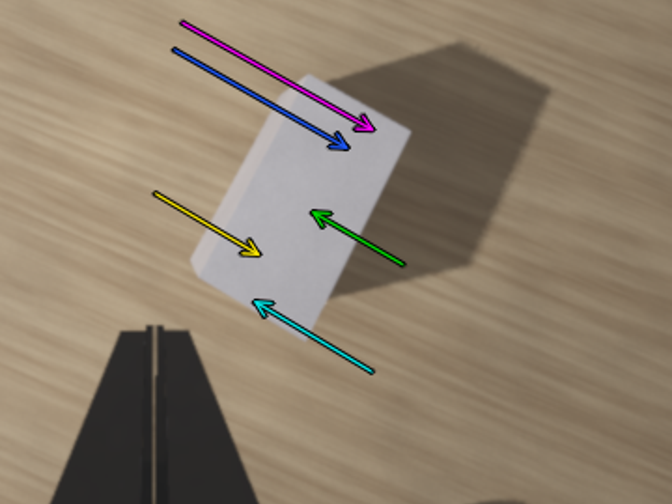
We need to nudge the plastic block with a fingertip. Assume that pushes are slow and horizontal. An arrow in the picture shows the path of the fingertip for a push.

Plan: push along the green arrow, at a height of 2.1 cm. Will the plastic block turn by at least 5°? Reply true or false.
false
